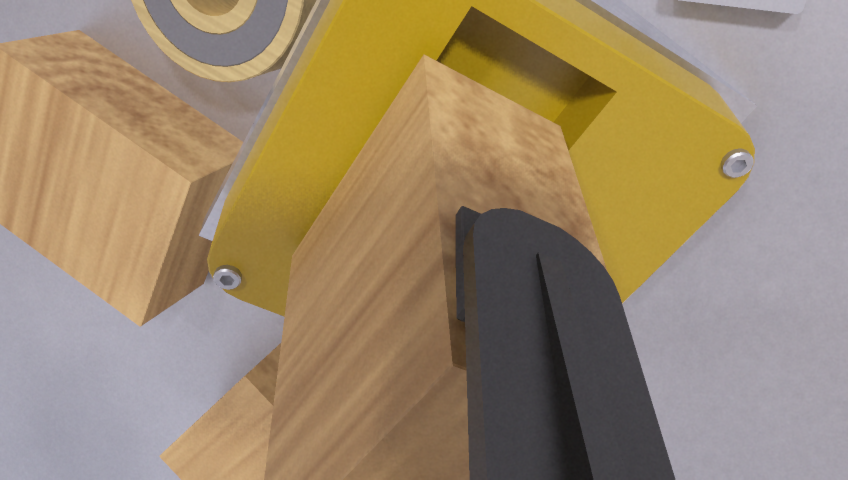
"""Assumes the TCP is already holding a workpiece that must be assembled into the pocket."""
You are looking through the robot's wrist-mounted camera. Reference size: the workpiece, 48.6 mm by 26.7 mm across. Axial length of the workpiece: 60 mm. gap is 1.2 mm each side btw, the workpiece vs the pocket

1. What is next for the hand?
Swing the workpiece's tail end 3.9 degrees toward the camera, pivoting on its leading end. Move the workpiece 8.2 mm right and 3.7 mm toward the camera. Then slide it straight in.

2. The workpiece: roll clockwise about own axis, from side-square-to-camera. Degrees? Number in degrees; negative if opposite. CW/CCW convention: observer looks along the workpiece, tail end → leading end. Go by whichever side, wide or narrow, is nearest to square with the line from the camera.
33.5

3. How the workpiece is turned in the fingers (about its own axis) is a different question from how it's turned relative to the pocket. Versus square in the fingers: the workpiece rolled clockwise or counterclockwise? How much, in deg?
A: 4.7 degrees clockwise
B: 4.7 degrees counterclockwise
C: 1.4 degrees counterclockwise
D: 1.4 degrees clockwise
A
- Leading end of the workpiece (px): (417, 194)
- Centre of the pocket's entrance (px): (461, 167)
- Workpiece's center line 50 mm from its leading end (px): (432, 436)
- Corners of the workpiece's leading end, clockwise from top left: (423, 53), (560, 125), (412, 300), (292, 255)
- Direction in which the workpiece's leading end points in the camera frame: [-0.05, -0.67, 0.74]
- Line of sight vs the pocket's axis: 33.2 degrees
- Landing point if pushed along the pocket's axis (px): (417, 188)
